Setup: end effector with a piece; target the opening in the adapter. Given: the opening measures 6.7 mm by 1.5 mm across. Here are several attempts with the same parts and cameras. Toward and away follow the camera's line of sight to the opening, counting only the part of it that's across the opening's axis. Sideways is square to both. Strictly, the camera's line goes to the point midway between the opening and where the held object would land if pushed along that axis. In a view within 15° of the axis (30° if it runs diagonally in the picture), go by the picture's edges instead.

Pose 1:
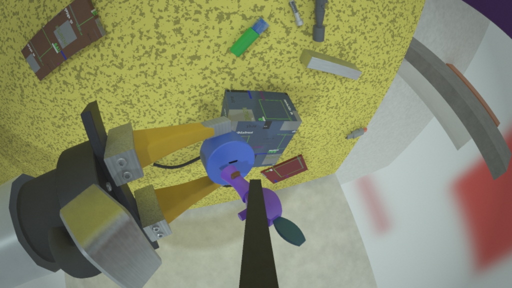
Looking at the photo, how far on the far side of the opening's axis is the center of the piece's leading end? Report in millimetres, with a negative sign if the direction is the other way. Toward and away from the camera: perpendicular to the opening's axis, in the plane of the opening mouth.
-3

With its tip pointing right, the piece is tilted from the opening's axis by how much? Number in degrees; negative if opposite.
-9
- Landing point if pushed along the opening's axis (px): (221, 164)
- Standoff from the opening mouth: 2 mm

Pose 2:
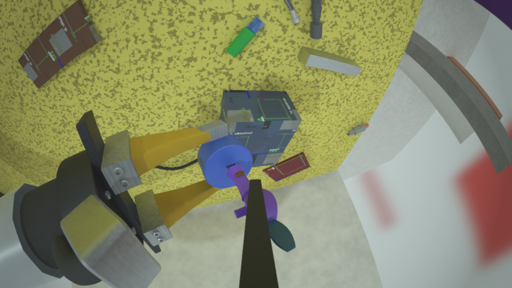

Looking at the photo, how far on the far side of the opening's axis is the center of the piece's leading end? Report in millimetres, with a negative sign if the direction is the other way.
0

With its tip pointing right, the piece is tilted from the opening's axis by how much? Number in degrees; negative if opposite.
0
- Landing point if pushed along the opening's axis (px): (230, 165)
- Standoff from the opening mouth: 0 mm

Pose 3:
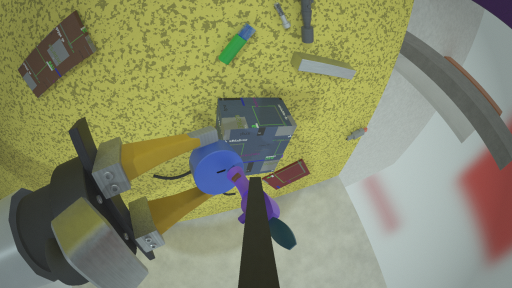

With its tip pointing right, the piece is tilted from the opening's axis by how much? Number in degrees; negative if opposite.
0
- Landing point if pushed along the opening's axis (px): (230, 168)
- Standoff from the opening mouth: 0 mm

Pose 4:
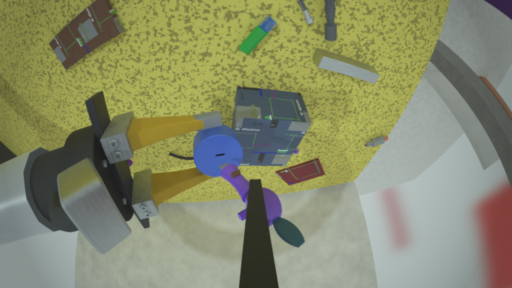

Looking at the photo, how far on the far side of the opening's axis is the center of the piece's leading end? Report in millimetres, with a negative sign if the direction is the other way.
0

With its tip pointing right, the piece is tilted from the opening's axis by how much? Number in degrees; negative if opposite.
-20
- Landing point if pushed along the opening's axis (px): (220, 154)
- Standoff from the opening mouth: 12 mm

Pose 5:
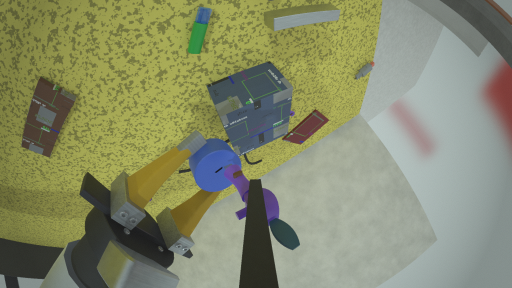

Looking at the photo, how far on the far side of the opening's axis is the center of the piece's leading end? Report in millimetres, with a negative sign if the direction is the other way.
-4

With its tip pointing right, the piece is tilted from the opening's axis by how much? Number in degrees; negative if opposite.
-2
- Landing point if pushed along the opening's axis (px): (224, 161)
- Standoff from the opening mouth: 6 mm
